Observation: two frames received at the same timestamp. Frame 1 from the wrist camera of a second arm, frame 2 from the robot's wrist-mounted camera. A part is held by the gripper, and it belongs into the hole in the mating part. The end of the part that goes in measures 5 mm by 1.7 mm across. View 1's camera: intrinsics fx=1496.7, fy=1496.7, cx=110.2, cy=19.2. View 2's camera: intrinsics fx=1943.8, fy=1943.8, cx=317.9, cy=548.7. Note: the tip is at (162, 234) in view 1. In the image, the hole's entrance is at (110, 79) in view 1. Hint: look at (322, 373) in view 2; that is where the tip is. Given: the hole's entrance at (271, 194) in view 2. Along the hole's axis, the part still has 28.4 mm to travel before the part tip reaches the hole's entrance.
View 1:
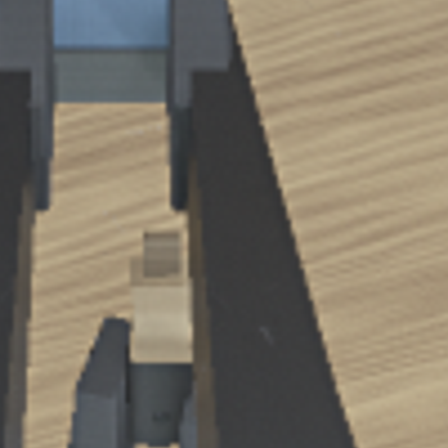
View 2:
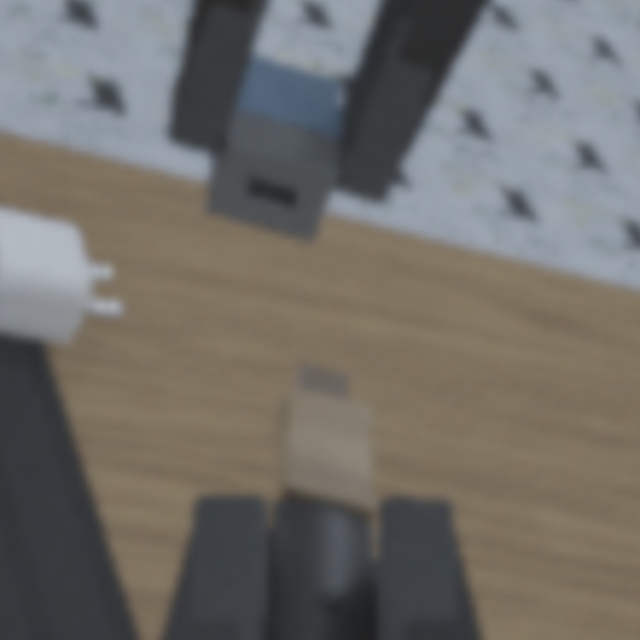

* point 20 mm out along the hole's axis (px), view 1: (110, 202)
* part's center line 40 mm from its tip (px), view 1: (160, 423)
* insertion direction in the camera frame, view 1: [0.00, -0.80, -0.60]
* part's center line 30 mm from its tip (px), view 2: (322, 570)
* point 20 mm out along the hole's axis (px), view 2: (266, 289)
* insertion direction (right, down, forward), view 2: [0.01, -0.62, 0.79]
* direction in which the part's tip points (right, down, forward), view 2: [0.00, -0.64, 0.77]
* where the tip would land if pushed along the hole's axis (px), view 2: (324, 231)
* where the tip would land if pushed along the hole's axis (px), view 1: (167, 66)

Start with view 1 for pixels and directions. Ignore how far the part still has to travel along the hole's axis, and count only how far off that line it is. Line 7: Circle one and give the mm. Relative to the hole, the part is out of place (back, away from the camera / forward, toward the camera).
Back, away from the camera, 3 mm

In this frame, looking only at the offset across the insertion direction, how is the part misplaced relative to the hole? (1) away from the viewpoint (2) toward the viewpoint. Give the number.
1

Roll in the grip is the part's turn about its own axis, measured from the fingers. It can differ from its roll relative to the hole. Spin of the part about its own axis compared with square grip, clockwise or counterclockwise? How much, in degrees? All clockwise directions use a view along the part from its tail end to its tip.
Unclear from this view: probably between 43 degrees clockwise and 10 degrees clockwise. A closer look or another angle would help.

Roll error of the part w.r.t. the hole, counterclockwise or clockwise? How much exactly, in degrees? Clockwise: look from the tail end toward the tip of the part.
Unclear from this view: somewhere between 6 degrees clockwise and 27 degrees counterclockwise. I'd look again from closer, or from another side.

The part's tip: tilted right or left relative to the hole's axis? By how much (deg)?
left, 1 degree

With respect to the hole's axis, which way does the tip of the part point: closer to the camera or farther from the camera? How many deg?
closer, 1 degree

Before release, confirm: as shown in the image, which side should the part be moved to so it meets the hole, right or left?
Left

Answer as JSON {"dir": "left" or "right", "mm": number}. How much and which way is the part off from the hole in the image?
{"dir": "right", "mm": 7}

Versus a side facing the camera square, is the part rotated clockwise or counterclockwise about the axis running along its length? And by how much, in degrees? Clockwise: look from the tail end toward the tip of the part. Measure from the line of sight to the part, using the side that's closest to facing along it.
Hard to tell from this view: probably between 25 degrees clockwise and 14 degrees counterclockwise. I'd look again from closer, or from another side.
